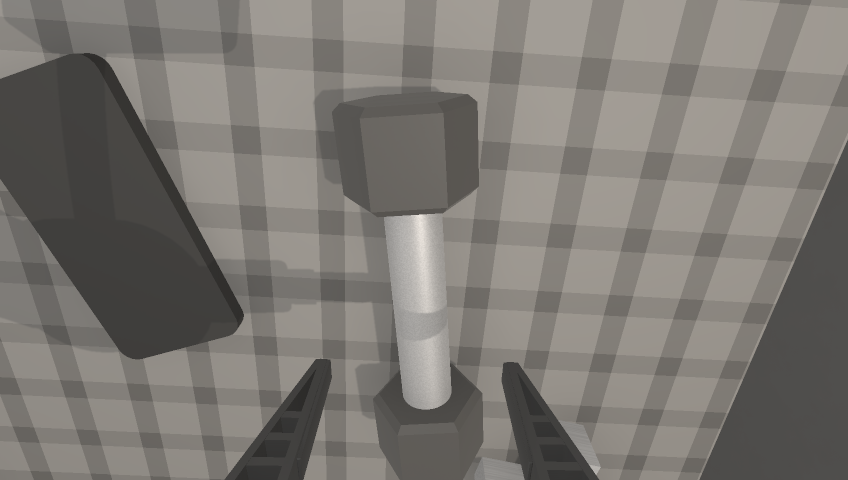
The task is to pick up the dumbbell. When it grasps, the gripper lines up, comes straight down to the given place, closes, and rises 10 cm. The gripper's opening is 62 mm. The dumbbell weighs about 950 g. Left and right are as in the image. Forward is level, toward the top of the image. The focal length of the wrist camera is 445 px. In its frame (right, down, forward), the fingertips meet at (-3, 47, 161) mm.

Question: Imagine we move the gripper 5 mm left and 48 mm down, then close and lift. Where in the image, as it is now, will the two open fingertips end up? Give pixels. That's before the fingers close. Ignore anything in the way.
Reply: (339, 299) and (473, 302)

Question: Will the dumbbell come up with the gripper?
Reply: Yes.
